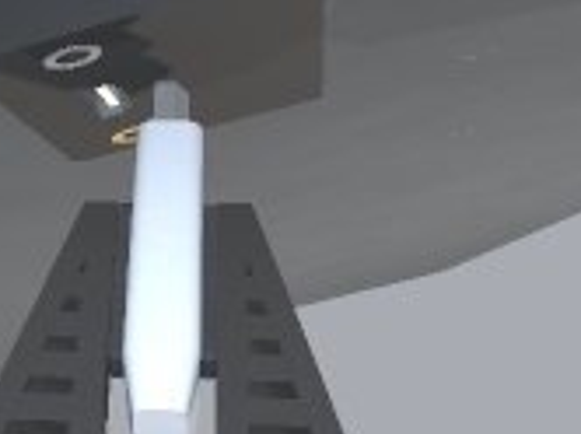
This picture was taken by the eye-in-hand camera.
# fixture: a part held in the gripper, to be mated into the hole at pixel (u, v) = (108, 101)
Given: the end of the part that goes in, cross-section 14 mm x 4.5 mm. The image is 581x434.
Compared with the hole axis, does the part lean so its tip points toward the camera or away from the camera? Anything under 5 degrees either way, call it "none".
away
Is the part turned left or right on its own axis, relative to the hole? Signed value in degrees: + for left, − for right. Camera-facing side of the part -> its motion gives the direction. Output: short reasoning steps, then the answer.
Across its tip, its midline runs from (156, 118) to (189, 119)
Matched to the hole, that would run from (156, 121) to (189, 117)
So it's rolled about 11° right
=> -11
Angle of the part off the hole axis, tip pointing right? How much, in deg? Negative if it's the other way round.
12
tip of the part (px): (172, 119)
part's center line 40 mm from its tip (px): (162, 376)
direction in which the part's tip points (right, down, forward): [0.03, -0.81, 0.59]
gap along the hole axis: 4.9 mm
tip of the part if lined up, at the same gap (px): (116, 134)
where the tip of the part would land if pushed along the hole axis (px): (164, 85)
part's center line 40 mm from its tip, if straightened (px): (244, 410)
